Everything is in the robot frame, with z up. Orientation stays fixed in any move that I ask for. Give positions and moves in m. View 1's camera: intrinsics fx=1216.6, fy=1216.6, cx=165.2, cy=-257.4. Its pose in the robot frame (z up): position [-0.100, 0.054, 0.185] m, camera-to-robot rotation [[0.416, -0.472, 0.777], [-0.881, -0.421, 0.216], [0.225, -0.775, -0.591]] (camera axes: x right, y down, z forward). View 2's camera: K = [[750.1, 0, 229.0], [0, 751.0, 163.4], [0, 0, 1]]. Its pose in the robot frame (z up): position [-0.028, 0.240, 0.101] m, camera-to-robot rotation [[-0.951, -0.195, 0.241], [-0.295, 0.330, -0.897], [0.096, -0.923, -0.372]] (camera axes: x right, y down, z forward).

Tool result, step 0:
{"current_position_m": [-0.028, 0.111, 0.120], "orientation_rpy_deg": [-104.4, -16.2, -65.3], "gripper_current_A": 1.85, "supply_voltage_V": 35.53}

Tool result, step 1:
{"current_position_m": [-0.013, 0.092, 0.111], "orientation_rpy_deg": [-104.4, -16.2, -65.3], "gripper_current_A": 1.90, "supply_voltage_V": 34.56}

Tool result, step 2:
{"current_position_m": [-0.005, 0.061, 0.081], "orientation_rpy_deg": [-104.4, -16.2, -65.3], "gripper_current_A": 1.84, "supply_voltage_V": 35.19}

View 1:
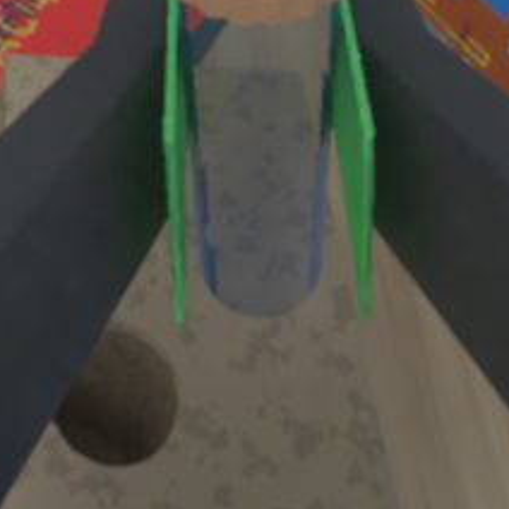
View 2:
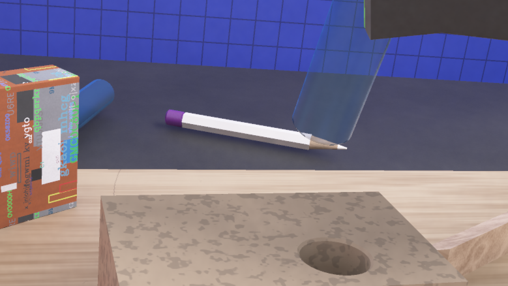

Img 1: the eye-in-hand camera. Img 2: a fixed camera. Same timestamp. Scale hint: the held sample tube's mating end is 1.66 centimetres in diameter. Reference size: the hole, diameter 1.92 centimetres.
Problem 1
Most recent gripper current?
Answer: 1.84 A
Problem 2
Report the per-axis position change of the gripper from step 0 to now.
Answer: [0.023, -0.050, -0.039]
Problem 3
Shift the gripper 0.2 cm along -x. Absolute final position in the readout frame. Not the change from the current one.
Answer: [-0.007, 0.061, 0.081]
